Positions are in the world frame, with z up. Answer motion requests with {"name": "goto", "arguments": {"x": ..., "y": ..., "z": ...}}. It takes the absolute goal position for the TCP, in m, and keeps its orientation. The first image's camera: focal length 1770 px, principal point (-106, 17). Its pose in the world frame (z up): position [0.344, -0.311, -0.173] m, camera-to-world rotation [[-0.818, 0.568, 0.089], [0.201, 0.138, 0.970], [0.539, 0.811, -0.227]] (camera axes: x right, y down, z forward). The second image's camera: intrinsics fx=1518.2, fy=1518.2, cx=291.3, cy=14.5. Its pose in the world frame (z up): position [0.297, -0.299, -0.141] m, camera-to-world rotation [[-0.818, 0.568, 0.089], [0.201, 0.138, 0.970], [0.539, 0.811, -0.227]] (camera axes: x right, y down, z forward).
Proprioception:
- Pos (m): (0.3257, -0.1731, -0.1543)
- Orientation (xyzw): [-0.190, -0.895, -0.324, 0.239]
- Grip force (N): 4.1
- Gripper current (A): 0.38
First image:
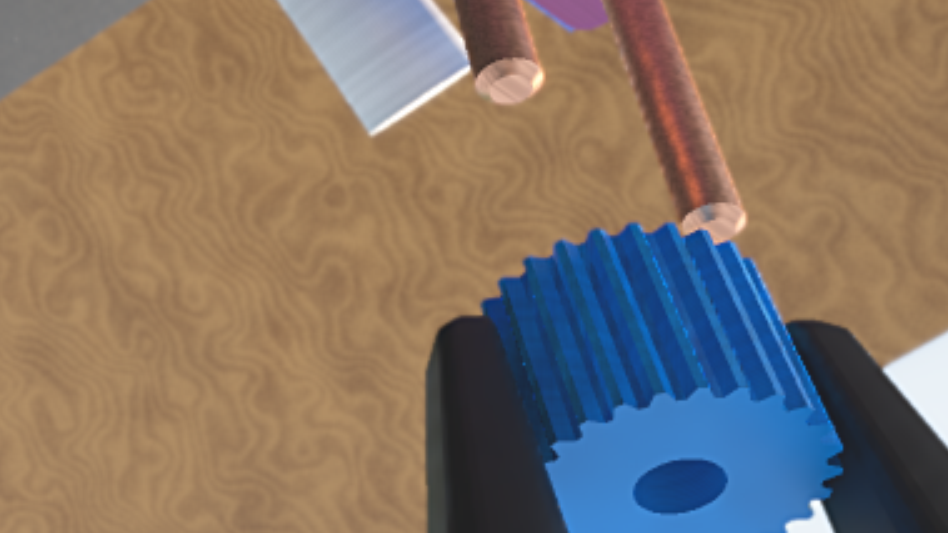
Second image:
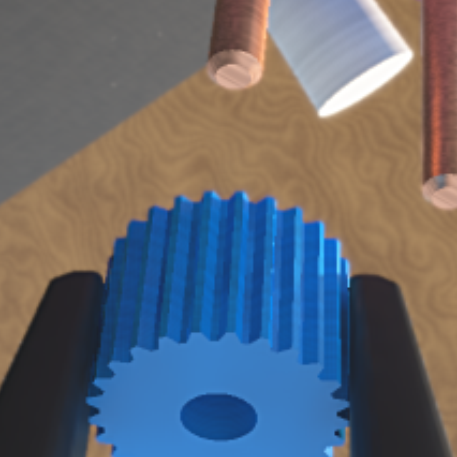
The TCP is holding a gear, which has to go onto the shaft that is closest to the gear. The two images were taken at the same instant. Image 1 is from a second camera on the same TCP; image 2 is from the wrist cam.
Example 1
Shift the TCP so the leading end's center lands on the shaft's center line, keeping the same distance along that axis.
{"name": "goto", "arguments": {"x": 0.3284, "y": -0.1716, "z": -0.1543}}
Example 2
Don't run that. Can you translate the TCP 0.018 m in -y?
{"name": "goto", "arguments": {"x": 0.3257, "y": -0.1911, "z": -0.1543}}
